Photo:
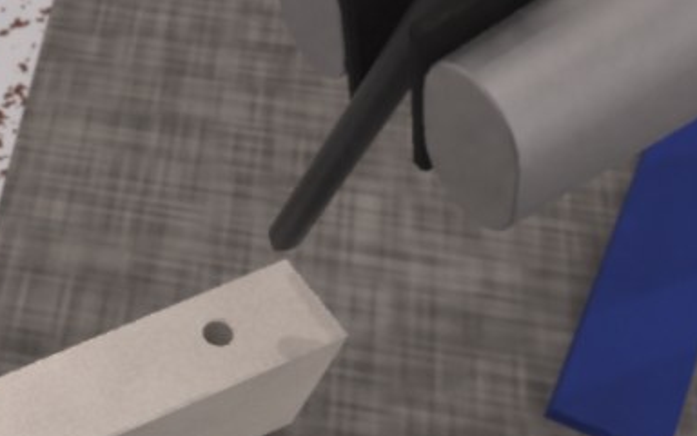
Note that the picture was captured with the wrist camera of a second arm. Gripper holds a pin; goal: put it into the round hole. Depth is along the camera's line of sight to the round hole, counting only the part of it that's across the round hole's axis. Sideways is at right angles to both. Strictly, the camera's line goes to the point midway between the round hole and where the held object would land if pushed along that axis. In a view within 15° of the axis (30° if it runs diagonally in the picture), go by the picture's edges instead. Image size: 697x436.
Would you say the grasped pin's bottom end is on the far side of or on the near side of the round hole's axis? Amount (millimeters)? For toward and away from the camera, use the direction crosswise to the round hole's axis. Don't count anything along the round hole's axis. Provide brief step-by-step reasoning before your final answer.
Tip at (278, 245), round hole at (218, 332)
Gap along the axis ≈ 25.5 mm
Pushed straight in, it lands at (226, 357)
Its miss has a component of 20.8 px to the near side
Scale that way ≈ 5.17 px/mm
Offset = 20.8 / 5.17 = 4.0 mm
So: near side, 4.0 mm
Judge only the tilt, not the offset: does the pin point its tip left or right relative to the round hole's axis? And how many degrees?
left, 5°
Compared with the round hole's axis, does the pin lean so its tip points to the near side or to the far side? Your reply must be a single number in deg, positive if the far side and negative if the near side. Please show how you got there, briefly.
If it were straight, the pin would be seen about 44° from end-on
It's seen about 36° from end-on
Its back end leans 44 - 36 = 8° to the near side, so its tip points to the far side
So: +8
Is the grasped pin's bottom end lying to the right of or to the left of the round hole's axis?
right
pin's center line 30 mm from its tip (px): (386, 85)
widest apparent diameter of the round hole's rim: 31 px
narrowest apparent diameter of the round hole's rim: 24 px
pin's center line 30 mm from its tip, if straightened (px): (372, 44)
